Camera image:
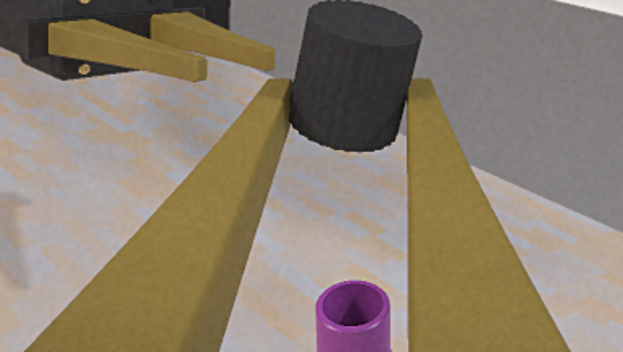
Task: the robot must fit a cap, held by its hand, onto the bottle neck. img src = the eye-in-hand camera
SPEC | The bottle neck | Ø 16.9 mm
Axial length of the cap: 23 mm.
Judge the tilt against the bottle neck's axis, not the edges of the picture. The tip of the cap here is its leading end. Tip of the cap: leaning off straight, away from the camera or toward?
Away

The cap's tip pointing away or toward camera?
away

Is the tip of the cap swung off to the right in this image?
No.

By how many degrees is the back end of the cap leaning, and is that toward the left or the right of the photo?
13°, toward the right.

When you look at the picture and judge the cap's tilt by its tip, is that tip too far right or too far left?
The tip is too far left.

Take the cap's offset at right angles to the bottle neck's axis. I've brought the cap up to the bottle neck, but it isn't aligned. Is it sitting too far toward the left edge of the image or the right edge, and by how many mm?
The left edge, 1.2 mm

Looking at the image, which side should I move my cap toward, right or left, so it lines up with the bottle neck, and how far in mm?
Right, 1.2 mm

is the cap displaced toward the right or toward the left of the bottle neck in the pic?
toward the left
